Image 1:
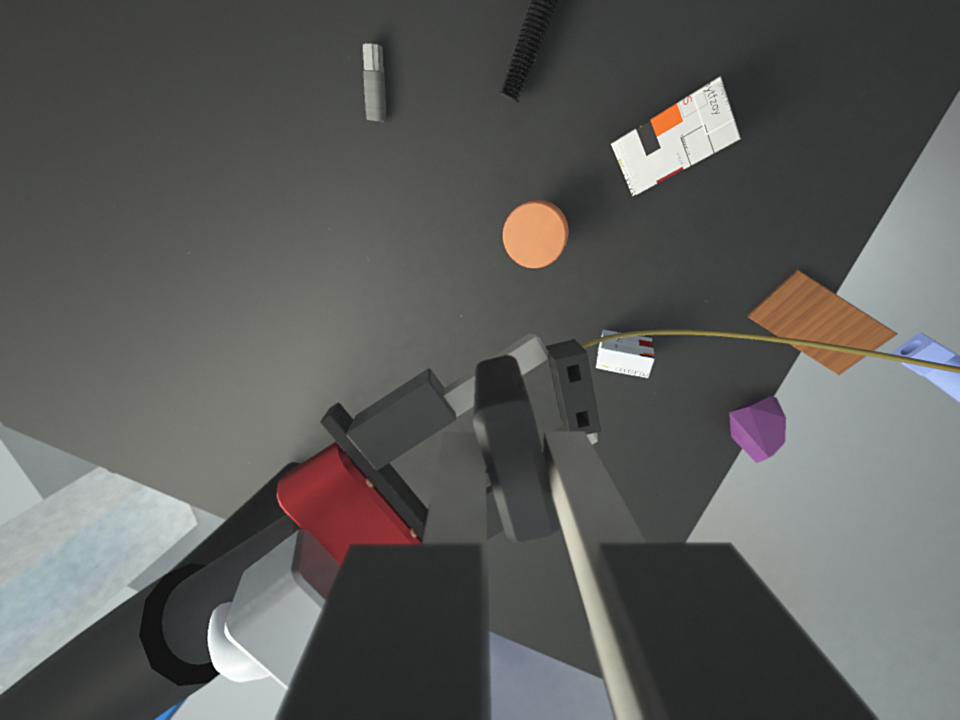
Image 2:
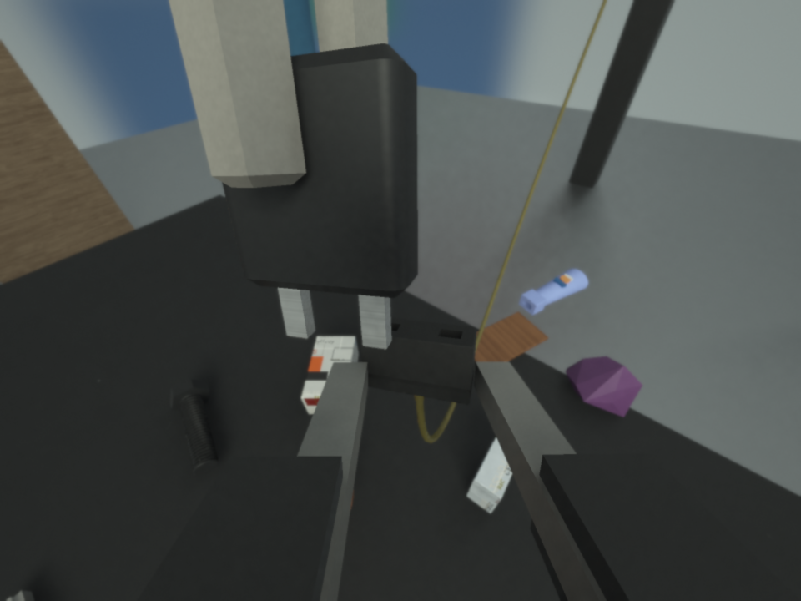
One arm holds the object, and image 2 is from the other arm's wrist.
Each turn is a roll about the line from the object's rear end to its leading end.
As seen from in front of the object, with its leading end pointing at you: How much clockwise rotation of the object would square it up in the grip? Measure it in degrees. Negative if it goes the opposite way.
-14
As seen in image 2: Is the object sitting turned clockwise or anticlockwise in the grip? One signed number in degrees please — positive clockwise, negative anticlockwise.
-14
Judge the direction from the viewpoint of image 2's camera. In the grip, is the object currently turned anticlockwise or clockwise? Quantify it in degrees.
Anticlockwise, 14 deg
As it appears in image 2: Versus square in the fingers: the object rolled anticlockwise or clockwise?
Anticlockwise
